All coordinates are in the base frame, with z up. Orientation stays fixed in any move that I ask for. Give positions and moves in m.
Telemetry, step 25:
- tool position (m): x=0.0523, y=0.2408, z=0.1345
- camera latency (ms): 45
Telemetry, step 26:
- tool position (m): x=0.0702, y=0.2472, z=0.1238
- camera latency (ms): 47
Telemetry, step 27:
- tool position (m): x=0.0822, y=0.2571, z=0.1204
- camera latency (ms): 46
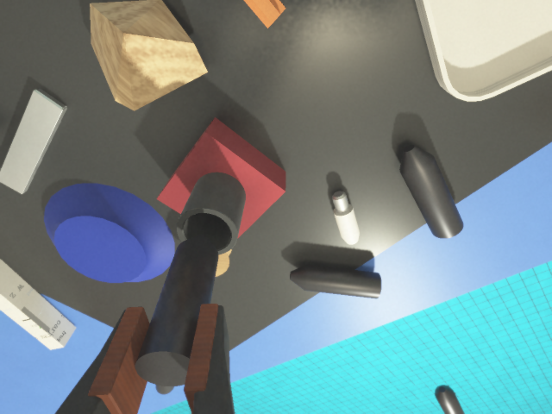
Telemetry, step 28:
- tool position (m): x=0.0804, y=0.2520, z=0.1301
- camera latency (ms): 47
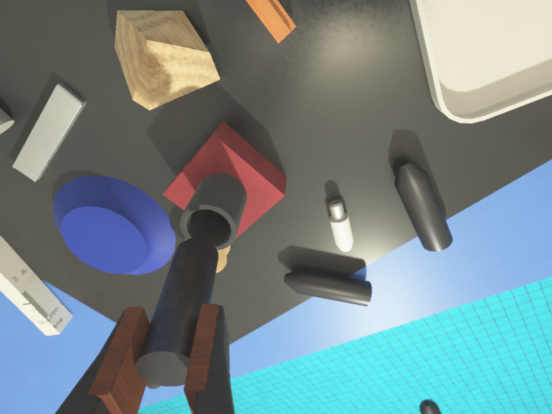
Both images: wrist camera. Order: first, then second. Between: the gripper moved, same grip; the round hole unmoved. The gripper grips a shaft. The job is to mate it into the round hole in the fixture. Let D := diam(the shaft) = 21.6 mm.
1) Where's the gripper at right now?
x=0.0804, y=0.2520, z=0.1301
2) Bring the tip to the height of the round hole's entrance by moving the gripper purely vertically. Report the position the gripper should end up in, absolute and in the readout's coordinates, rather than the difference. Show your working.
Now at x=0.0804, y=0.2520, z=0.1301
Move by x=0.0000, y=0.0000, z=-0.0103
x: 0.0804 + 0.0000 = 0.0804
y: 0.2520 + 0.0000 = 0.2520
z: 0.1301 - 0.0103 = 0.1198
Final answer: x=0.0804, y=0.2520, z=0.1198
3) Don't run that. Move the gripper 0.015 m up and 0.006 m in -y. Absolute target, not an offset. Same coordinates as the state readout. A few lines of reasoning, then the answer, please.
Now at x=0.0804, y=0.2520, z=0.1301
Move by x=0.0000, y=-0.0060, z=0.0150
x: 0.0804 + 0.0000 = 0.0804
y: 0.2520 - 0.0060 = 0.2460
z: 0.1301 + 0.0150 = 0.1451
Final answer: x=0.0804, y=0.2460, z=0.1451
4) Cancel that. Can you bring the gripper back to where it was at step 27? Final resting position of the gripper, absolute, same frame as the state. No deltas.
x=0.0822, y=0.2571, z=0.1204
